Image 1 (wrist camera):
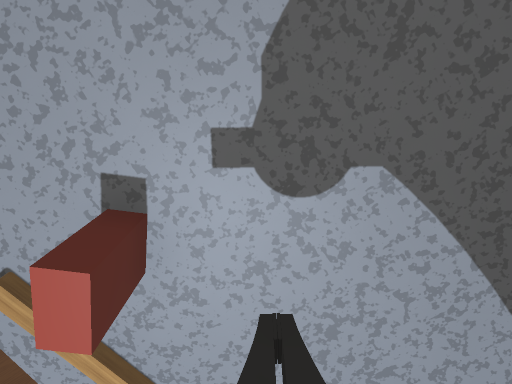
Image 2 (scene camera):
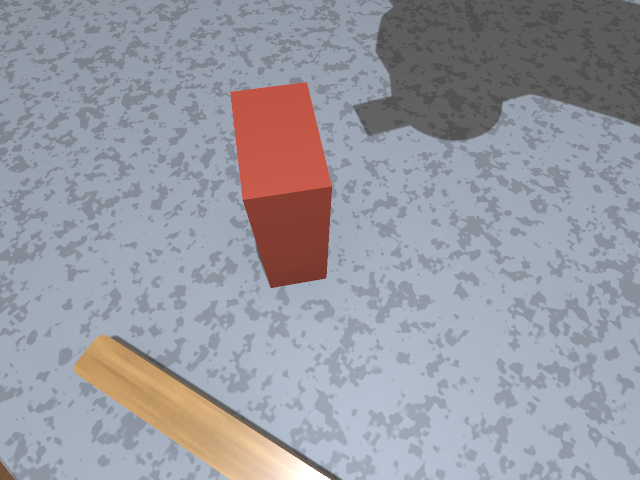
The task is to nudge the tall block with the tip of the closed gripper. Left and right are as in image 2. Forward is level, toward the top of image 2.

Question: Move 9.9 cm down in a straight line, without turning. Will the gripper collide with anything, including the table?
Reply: No.
